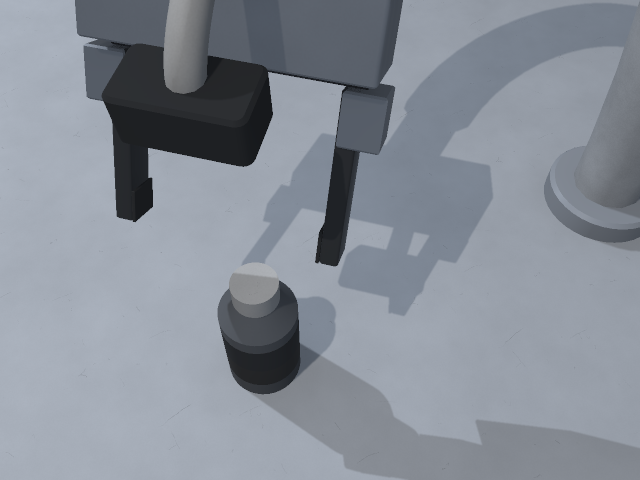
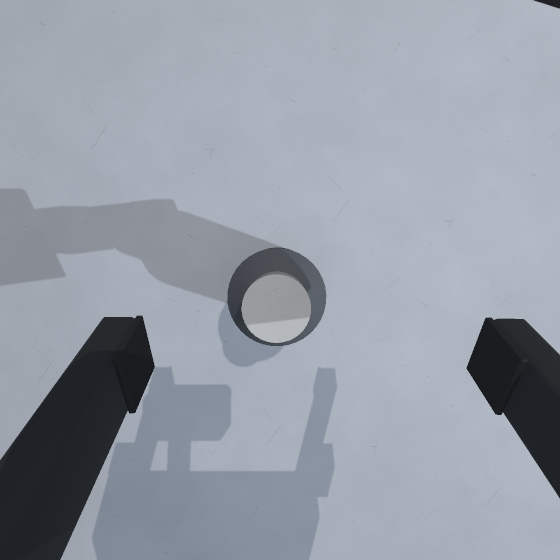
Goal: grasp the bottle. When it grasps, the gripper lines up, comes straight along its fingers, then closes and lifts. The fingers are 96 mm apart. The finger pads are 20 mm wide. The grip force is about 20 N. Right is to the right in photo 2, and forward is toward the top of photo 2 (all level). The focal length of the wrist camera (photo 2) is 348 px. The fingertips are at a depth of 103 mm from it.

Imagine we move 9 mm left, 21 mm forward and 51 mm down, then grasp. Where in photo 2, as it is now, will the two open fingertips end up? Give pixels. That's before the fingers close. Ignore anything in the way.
[170, 262] and [390, 263]

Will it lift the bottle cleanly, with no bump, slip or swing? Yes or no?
Yes

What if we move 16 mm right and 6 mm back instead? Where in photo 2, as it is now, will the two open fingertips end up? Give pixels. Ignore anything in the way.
[204, 361] and [527, 362]

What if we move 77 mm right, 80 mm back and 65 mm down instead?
[356, 462] and [547, 462]
